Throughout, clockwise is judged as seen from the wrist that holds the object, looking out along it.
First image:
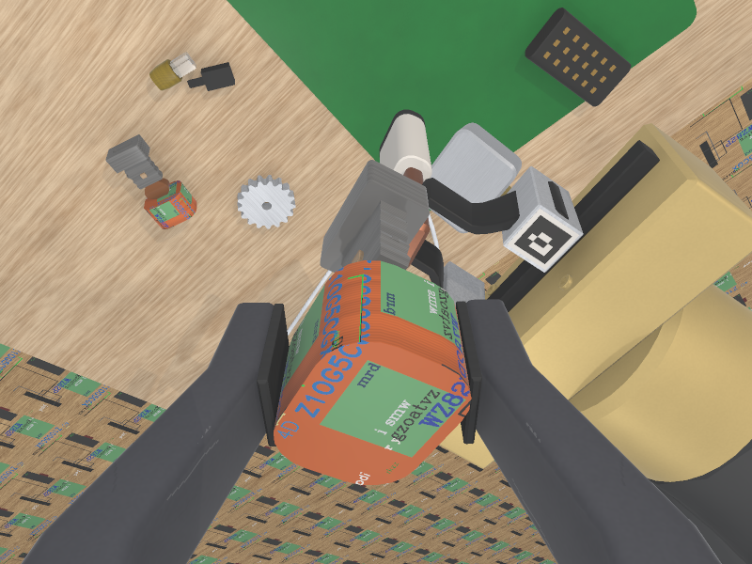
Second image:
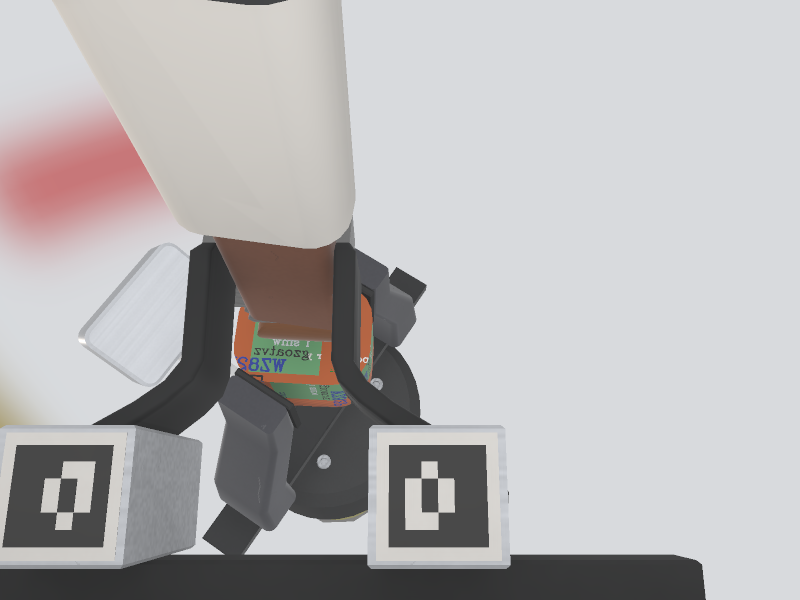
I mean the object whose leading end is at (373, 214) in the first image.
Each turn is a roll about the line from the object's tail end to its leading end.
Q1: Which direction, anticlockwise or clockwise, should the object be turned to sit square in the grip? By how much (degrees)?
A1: Anticlockwise, 30°
